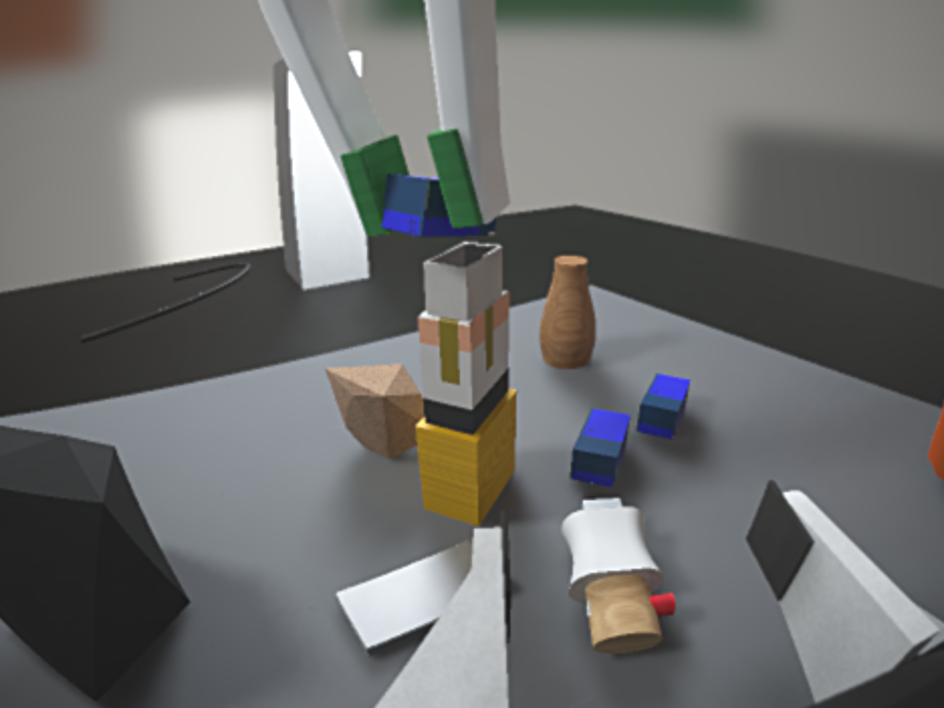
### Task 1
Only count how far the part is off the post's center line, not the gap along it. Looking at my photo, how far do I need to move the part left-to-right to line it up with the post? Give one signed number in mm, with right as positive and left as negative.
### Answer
+8.2 mm

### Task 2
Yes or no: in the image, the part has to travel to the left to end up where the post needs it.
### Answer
No

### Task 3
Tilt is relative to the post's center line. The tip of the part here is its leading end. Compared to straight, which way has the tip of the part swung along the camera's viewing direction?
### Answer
Toward the camera

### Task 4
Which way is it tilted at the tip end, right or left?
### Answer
left

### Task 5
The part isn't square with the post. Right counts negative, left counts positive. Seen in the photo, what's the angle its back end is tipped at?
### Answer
-8°
